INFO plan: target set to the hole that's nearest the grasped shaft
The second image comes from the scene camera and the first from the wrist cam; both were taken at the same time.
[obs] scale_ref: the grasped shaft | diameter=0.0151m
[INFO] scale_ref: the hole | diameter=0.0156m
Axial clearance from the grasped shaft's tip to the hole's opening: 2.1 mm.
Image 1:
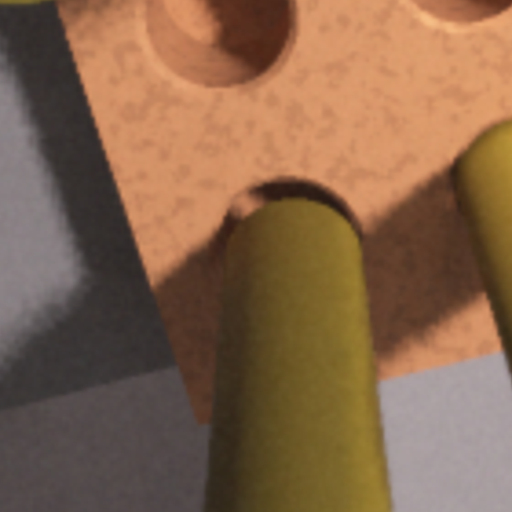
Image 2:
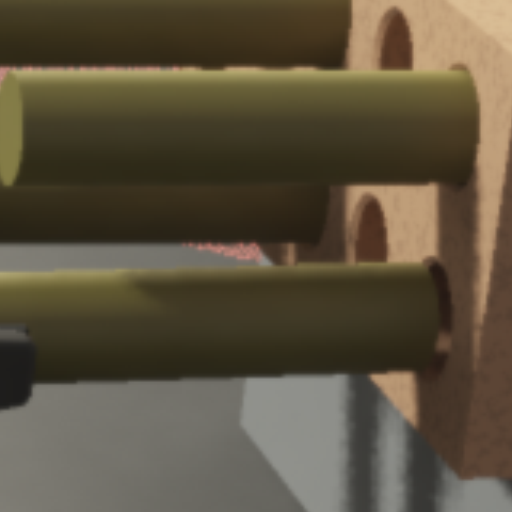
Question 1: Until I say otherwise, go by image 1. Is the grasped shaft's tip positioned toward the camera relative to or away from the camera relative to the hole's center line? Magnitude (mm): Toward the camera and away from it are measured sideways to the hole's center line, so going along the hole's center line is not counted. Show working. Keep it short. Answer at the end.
Image 1: tip at (293,261), hole at (286,248)
Image 2: tip at (417,317), hole at (429,319)
Let g be the gap along the axis, d the offset away from image 1's camera, and s the offset to the right in image 1
s ≈ 0.8 mm
In image 1 it looks 1.3 mm out along the axis: 0.44 g + 0.9 d - 0.01 s = 1.3
In image 2 it looks 1.7 mm out along the axis: 0.94 g - 0.27 d - 0.2 s = 1.7
Solving: g = 2.1 mm, d = 0.4 mm
=> Away, 0.4 mm
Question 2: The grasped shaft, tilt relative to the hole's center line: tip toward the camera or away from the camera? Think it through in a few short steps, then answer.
If it were straight, the grasped shaft would be seen about 27° from end-on
It's seen about 30° from end-on
Its back end leans 30 - 27 = 3° away from the camera, so its tip points toward the camera
=> Toward
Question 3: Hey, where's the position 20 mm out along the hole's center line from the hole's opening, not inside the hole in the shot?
(285,343)
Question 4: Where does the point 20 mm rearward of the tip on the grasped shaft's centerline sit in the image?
(295,369)
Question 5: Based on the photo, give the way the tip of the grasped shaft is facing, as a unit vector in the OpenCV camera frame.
[-0.01, -0.28, 0.96]
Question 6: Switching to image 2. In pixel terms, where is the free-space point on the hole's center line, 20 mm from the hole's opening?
(287,320)
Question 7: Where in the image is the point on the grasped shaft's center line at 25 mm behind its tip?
(242,322)
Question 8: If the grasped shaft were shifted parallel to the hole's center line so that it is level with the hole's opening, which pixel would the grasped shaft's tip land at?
(431,317)
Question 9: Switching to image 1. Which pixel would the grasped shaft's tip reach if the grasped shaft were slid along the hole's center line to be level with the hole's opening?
(293,252)
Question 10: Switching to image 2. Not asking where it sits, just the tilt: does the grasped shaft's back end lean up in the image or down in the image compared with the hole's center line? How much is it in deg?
Down, 1°
